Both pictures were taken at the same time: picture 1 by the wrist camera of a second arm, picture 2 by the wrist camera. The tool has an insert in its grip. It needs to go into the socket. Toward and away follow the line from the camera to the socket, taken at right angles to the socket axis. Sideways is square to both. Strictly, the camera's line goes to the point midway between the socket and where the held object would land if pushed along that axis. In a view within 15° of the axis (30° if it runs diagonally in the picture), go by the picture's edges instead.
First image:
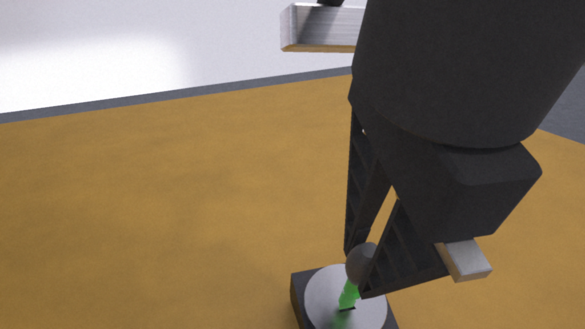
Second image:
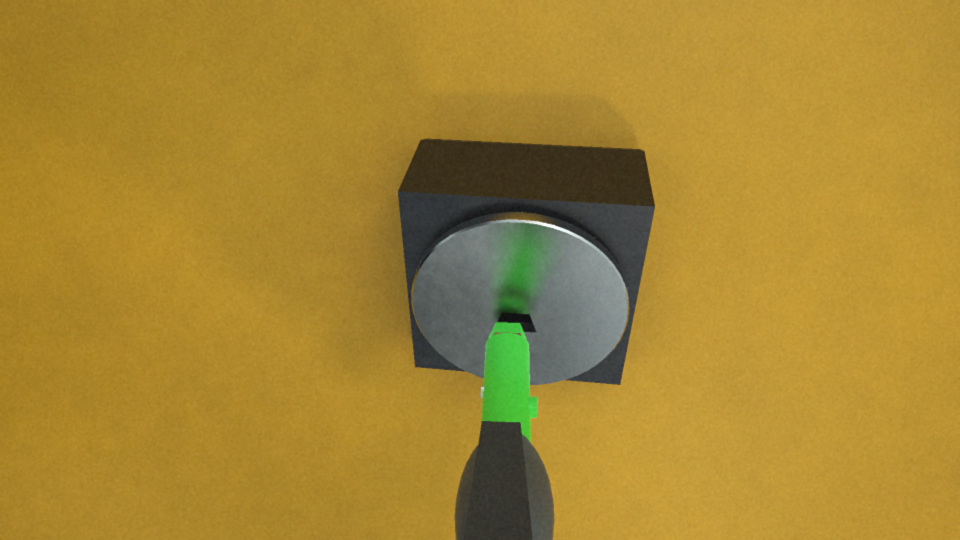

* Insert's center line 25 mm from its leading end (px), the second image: (506, 411)
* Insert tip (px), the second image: (507, 329)
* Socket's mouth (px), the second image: (515, 322)
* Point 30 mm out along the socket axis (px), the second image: (504, 419)
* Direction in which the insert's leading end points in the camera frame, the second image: [0.05, -0.61, 0.79]

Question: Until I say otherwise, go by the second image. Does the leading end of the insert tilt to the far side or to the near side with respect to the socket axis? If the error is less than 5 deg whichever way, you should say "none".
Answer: none
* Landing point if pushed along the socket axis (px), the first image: (344, 306)

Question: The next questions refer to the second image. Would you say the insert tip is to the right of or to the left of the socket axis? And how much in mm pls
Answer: Left, 1.7 mm
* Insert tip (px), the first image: (344, 304)
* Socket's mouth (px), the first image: (346, 306)
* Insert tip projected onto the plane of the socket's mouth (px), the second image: (508, 321)

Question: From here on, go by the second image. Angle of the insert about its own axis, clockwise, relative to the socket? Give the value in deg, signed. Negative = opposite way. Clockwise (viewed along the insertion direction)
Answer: 0.0
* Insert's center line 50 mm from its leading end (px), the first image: (363, 263)
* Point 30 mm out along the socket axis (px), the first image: (353, 283)
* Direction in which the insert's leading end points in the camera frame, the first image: [-0.11, 0.69, 0.72]

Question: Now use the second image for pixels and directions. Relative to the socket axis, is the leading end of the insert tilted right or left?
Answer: Left

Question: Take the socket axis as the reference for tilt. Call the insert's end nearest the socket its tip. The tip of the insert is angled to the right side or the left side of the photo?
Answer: It is angled to the left side.

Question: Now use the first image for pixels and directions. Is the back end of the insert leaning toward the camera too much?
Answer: No

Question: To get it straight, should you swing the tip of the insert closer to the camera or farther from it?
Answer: farther
